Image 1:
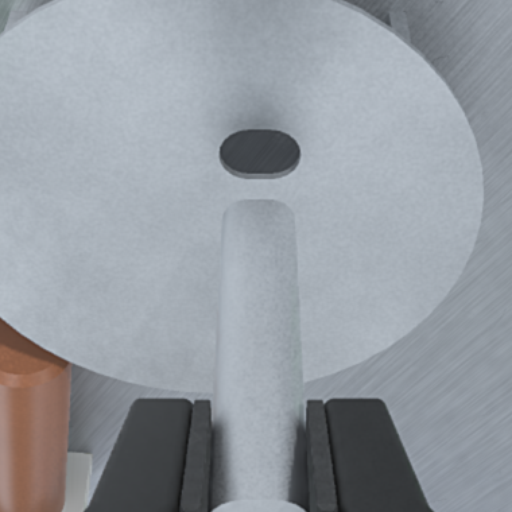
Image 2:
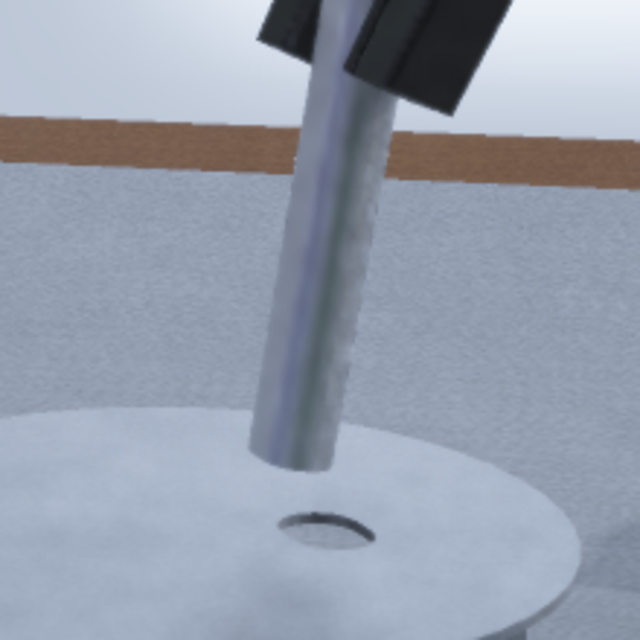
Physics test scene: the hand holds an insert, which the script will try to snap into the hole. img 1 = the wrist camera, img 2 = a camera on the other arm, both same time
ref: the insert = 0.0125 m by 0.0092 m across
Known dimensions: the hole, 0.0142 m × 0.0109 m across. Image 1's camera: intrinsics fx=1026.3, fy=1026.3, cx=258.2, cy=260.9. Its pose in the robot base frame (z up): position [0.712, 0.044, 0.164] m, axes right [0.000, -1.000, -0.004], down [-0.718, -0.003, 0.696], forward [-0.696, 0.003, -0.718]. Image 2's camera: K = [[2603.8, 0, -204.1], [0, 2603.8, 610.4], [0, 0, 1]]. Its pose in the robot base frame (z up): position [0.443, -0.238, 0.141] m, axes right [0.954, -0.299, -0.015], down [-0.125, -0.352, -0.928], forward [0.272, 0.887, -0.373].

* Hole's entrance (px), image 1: [259, 155]
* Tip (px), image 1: [258, 221]
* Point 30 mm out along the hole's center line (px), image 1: [259, 277]
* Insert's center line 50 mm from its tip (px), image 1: [258, 441]
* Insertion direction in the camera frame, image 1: [0.00, -0.70, 0.72]
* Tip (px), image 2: [289, 457]
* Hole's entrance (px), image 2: [326, 530]
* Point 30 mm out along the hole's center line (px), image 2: [341, 305]
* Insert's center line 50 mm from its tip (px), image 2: [358, 61]
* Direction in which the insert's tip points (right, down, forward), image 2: [-0.10, 0.93, 0.34]
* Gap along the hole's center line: 10.7 mm
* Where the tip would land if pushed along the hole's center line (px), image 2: [284, 535]
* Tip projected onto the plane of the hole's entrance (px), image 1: [258, 181]

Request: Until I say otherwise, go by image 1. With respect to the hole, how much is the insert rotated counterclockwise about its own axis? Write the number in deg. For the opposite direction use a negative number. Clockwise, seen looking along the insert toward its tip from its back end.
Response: 0

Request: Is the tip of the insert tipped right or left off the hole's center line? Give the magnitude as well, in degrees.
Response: 0 degrees

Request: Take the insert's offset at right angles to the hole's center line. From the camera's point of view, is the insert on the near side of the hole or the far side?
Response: The far side.

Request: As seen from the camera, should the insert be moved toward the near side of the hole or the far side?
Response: near

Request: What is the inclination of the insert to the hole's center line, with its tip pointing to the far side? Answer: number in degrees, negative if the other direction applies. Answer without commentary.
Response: 7

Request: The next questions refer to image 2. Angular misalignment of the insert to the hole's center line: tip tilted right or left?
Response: Left
